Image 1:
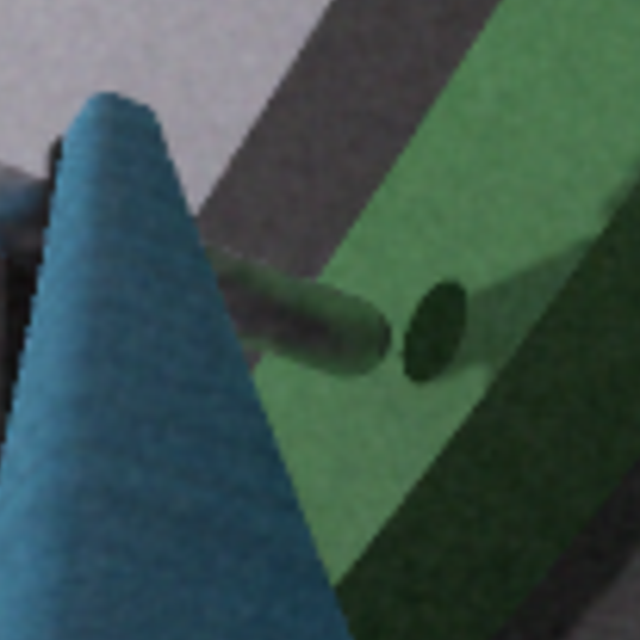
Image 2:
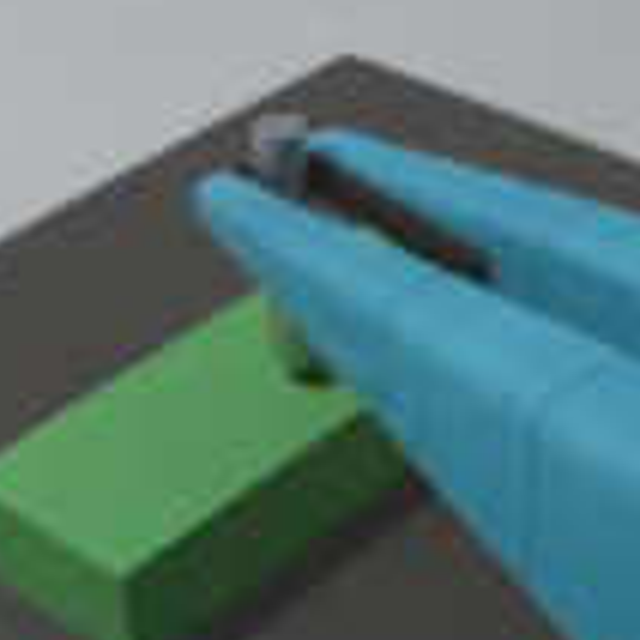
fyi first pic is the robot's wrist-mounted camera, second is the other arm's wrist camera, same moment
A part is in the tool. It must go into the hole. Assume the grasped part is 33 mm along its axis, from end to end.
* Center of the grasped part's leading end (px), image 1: (383, 349)
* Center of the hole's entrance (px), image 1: (434, 331)
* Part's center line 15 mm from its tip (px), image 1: (196, 282)
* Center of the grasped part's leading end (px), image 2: (297, 364)
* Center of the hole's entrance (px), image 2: (319, 369)
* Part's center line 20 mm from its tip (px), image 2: (286, 223)
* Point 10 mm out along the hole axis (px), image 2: (315, 301)
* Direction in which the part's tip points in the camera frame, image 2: [0.04, 0.71, 0.70]
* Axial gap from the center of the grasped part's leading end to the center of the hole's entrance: 2 mm
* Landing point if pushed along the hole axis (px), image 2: (298, 379)
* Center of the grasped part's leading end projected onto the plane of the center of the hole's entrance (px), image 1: (408, 358)
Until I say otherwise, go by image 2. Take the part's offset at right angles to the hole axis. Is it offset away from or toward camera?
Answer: Toward
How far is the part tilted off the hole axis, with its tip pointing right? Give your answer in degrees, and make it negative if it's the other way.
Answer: 0.0
